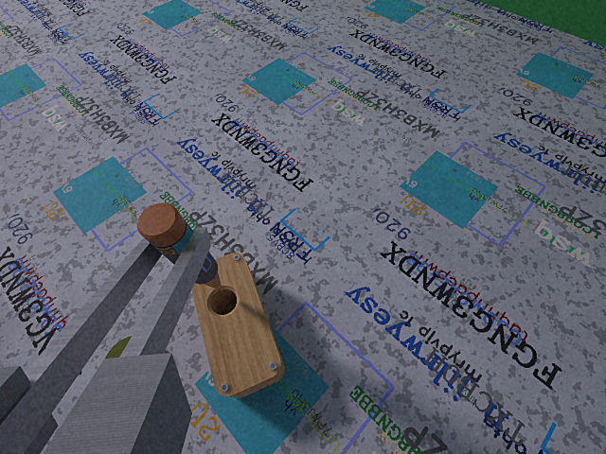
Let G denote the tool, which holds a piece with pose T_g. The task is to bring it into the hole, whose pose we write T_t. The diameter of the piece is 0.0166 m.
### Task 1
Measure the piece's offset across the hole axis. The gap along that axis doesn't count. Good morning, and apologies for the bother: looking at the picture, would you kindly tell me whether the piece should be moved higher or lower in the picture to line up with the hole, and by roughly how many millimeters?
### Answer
Lower, by 5 mm

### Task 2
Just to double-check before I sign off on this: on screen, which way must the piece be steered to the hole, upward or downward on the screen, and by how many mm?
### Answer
Downward, 5 mm

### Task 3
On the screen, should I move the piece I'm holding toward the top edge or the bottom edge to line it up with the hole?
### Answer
bottom

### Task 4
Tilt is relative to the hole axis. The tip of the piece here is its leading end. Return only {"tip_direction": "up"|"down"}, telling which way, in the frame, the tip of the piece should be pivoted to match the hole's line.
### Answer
{"tip_direction": "down"}

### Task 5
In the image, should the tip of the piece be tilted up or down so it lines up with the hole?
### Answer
down

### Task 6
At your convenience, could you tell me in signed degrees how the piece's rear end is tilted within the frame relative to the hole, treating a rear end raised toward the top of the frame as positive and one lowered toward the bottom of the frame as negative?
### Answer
-2°
